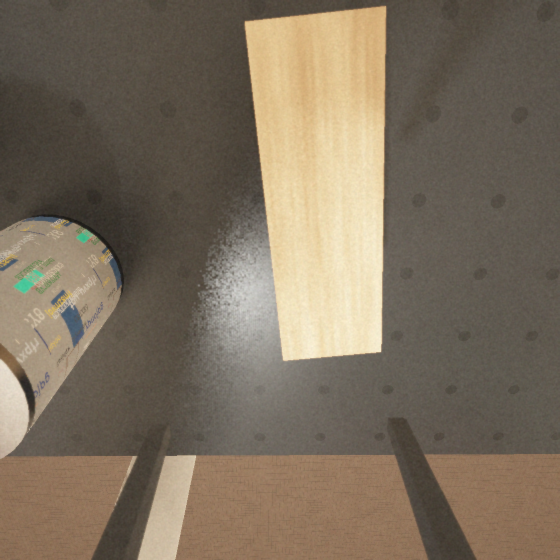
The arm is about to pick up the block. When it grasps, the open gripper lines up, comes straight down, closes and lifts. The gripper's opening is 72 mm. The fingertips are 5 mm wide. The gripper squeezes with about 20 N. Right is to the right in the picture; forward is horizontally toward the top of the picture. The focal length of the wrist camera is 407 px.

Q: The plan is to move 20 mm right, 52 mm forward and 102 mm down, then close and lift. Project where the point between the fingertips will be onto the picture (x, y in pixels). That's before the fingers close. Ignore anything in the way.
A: (315, 194)

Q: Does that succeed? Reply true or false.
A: true
